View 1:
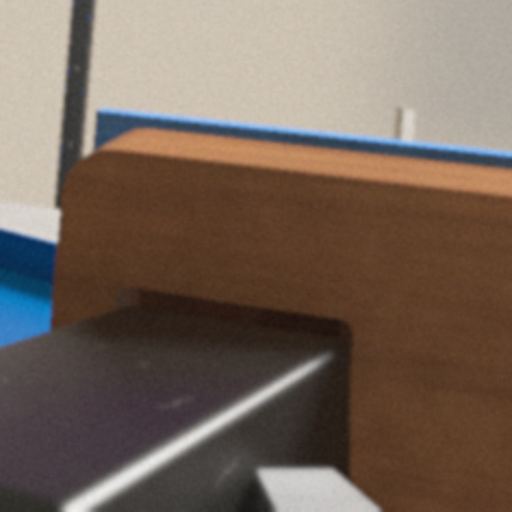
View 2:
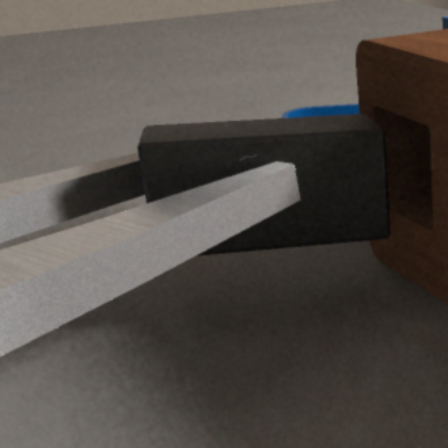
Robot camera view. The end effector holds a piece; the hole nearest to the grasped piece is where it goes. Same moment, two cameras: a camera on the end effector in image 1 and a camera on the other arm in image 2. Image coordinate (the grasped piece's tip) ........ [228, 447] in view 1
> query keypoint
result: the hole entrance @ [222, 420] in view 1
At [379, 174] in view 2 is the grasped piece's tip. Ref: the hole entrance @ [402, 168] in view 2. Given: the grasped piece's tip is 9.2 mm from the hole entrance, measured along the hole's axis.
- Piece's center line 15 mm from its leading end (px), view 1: [176, 481]
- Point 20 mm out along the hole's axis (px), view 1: [211, 480]
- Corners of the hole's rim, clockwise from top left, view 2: [372, 105], [429, 126], [433, 232], [379, 204]
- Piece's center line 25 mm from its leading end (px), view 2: [294, 180]
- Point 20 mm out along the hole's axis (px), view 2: [344, 180]
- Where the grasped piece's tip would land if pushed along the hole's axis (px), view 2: [405, 168]
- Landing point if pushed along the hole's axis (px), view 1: [232, 421]

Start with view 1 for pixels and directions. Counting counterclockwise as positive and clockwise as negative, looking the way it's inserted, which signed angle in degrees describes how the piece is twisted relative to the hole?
4.8°

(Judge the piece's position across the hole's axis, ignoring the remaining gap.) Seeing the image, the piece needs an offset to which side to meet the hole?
The left

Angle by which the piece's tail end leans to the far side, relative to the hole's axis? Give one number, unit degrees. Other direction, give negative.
0.0

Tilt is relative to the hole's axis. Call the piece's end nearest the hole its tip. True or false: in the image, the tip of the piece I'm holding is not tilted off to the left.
True

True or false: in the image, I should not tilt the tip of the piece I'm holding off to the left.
False

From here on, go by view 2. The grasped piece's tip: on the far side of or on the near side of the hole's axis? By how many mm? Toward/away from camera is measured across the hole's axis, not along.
1.3 mm to the near side

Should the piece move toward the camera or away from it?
away
